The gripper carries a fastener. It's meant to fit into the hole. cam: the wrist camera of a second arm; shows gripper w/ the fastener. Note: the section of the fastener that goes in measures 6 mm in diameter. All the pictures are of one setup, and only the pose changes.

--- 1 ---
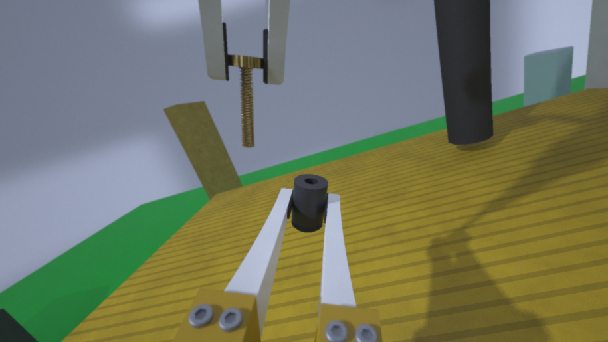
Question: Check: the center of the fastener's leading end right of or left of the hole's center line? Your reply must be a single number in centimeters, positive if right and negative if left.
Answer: -3.19

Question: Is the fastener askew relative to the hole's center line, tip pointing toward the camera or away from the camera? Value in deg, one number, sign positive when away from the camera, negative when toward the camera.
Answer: -3
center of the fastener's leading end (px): (248, 146)
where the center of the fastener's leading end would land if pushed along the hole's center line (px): (249, 182)
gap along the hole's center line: 1.92 cm

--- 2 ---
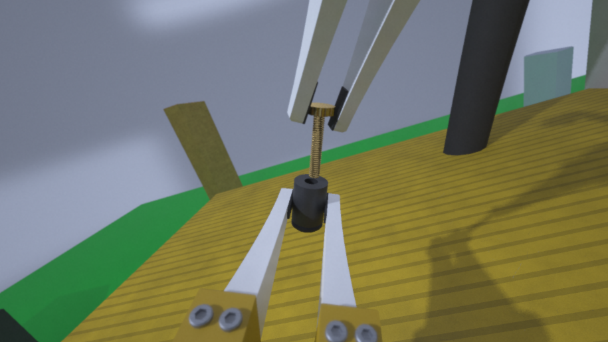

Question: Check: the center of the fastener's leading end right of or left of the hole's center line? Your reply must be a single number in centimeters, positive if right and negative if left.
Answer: 0.13

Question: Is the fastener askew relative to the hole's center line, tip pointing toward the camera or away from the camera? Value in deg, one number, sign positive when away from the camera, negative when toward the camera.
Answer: 0
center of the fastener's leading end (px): (314, 176)
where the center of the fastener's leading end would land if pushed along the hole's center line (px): (313, 180)
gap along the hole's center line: 0.24 cm

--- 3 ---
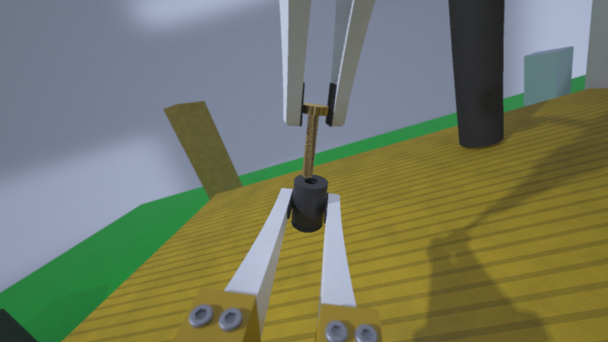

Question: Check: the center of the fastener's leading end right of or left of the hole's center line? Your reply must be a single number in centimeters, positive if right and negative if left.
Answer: -0.25

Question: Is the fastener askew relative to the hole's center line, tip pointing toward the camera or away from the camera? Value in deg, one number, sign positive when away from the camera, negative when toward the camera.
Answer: -4
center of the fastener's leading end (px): (307, 176)
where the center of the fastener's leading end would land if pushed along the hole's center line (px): (306, 179)
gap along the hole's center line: 0.18 cm

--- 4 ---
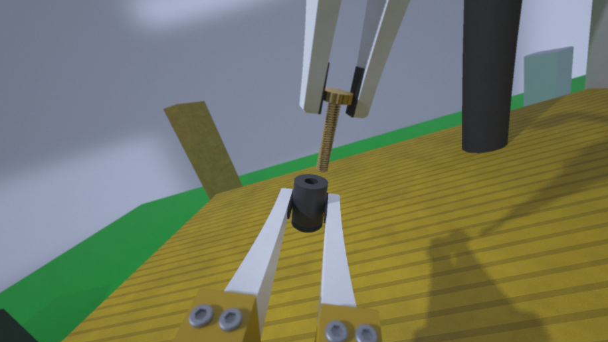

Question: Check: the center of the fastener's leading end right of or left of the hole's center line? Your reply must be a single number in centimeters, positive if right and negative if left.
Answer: 0.47

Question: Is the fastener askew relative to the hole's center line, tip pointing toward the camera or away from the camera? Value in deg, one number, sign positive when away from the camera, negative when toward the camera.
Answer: 2
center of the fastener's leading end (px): (321, 169)
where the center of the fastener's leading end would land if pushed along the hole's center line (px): (319, 188)
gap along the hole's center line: 1.05 cm

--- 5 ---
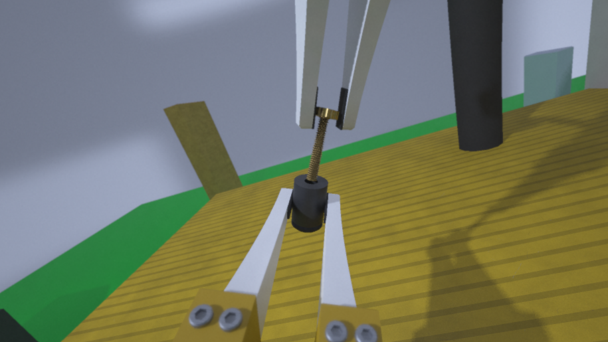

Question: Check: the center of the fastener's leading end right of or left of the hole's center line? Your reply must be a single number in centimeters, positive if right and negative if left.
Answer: 0.00

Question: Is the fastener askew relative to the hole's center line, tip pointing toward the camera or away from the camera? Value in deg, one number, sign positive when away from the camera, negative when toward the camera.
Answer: -13
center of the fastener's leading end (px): (311, 179)
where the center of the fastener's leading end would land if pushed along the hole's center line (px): (311, 181)
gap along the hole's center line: 0.08 cm

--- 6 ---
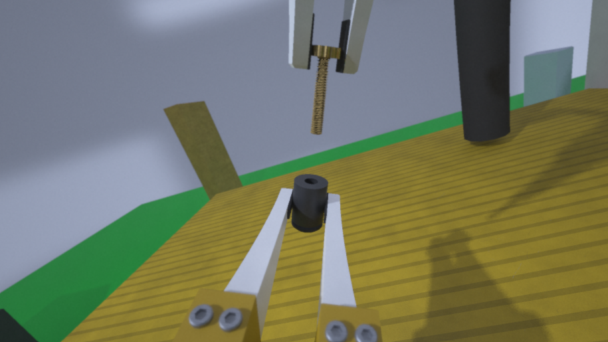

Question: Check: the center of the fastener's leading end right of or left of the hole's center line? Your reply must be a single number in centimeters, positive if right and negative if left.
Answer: 0.00

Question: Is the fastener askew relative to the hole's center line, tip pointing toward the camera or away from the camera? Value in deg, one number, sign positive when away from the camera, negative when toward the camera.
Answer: 0
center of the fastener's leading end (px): (316, 133)
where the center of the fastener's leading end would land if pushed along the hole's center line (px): (311, 181)
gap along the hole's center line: 2.63 cm

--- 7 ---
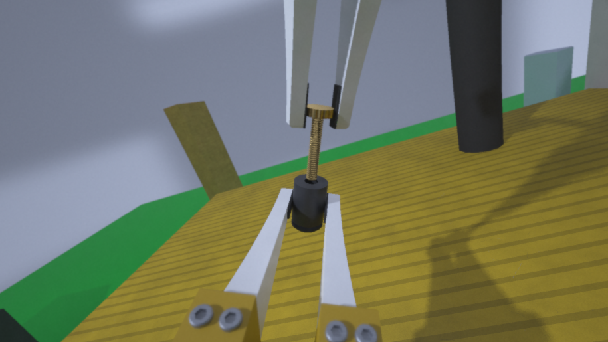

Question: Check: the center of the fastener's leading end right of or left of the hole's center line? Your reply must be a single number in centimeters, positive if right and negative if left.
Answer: 0.00

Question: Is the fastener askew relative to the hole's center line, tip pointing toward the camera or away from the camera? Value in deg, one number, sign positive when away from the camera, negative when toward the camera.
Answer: 0
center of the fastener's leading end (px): (311, 178)
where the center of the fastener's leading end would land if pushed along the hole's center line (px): (311, 181)
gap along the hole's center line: 0.18 cm

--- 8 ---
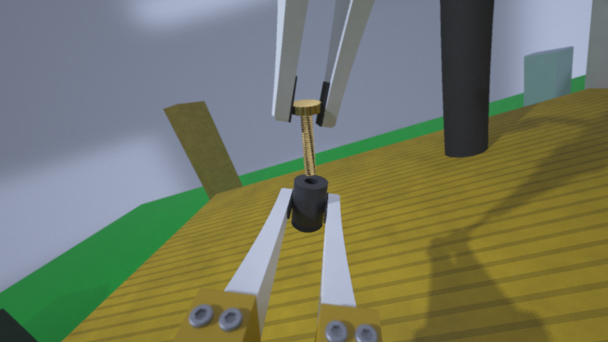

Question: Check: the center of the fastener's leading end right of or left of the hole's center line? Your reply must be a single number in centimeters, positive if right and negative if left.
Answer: -0.08

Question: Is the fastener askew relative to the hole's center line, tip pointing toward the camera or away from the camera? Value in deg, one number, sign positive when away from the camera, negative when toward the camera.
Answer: 5
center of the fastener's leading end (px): (310, 173)
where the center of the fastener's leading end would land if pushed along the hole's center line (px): (309, 180)
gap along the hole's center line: 0.36 cm
